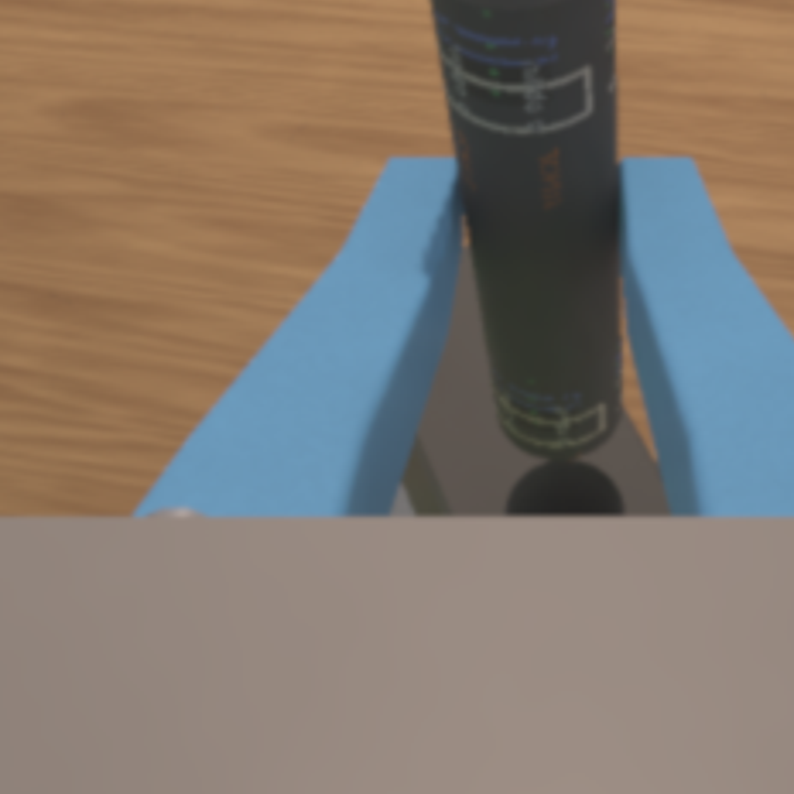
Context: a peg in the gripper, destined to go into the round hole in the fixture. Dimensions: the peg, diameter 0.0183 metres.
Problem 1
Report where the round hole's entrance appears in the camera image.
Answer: [564, 513]

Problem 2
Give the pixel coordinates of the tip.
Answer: [560, 410]

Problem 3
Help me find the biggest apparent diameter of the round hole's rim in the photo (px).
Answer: 120 px

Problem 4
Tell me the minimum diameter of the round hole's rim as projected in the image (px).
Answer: 111 px

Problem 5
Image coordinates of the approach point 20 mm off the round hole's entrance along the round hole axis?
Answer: [562, 453]

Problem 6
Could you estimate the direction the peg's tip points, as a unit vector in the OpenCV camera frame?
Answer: [0.04, 0.66, 0.75]

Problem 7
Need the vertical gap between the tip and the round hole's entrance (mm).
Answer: 35.1 mm

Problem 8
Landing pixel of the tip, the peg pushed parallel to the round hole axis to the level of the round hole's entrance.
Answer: [564, 520]

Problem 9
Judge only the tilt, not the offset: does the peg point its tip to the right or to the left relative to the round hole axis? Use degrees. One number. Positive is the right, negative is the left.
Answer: 1

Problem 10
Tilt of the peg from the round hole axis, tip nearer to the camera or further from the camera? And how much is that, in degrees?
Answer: Nearer, 1°

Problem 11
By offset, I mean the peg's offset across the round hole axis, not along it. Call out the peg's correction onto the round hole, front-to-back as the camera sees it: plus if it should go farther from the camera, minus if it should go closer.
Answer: +1.2 mm

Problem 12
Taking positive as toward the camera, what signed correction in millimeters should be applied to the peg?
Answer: -1.2 mm
